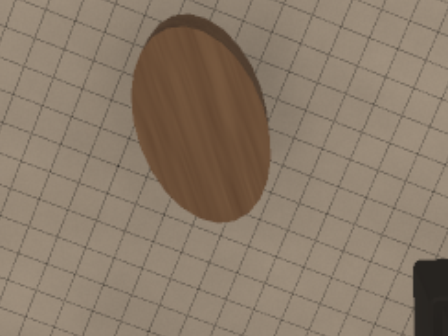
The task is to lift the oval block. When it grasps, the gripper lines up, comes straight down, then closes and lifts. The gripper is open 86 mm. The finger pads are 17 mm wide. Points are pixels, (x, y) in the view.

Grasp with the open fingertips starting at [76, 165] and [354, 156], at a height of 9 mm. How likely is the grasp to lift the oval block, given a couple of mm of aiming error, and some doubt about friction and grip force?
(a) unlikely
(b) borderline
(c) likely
c
